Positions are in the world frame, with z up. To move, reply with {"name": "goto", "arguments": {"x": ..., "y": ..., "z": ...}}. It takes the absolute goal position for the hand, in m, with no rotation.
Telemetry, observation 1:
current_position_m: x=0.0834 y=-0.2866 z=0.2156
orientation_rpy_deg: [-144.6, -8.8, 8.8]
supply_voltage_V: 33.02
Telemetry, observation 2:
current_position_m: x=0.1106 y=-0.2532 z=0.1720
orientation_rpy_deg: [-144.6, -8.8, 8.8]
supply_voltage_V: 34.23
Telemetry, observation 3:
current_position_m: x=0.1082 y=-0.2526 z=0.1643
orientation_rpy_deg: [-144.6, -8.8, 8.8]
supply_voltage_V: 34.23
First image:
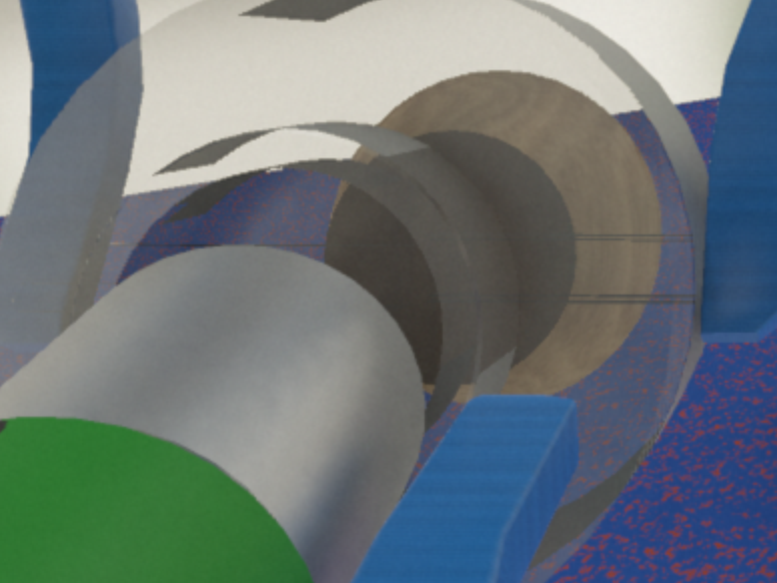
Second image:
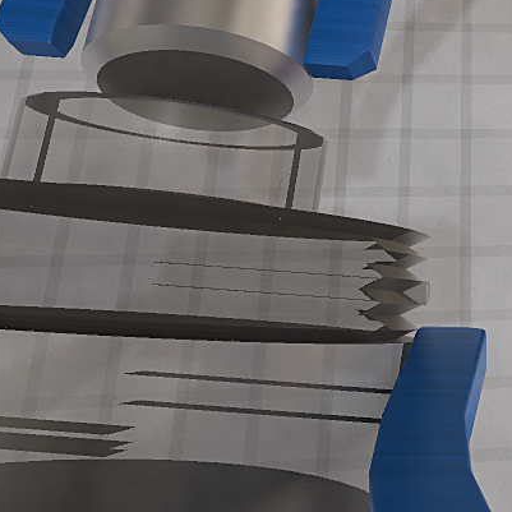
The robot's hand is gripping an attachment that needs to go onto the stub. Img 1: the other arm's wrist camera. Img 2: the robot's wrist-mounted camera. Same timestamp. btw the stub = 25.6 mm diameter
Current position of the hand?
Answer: x=0.1082 y=-0.2526 z=0.1643

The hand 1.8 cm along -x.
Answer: {"name": "goto", "arguments": {"x": 0.0902, "y": -0.2526, "z": 0.1643}}
